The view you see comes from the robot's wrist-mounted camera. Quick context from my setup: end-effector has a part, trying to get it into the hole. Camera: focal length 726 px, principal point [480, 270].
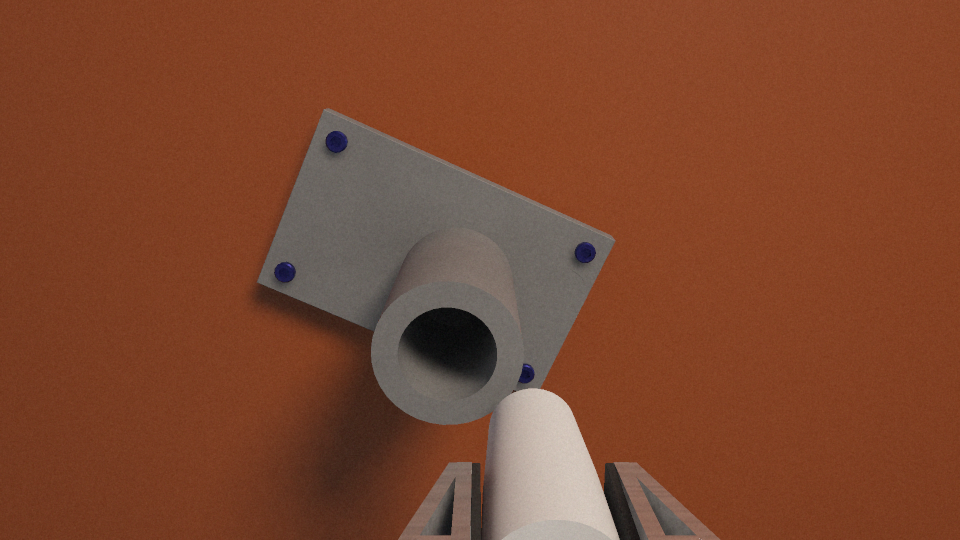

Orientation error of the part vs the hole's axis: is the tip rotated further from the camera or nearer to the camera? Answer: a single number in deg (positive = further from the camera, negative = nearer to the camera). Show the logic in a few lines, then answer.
If it were straight, the part would be seen about 27° from end-on
It's seen about 28° from end-on
Its back end leans 28 - 27 = 1° further from the camera, so its tip points nearer to the camera
So: -1

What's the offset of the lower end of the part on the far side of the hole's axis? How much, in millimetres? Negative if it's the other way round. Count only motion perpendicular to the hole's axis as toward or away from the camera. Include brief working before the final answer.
Tip at [532, 428], hole at [447, 355]
Gap along the axis ≈ 4.4 mm
Pushed straight in, it lands at [530, 417]
Its miss has a component of 64.5 px further from the camera
Scale that way ≈ 5.11 px/mm
Offset = 64.5 / 5.11 = 12.6 mm
So: 12.6
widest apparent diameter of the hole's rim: 100 px
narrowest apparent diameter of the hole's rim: 93 px
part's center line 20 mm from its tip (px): [541, 490]
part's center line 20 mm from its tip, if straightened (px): [541, 490]
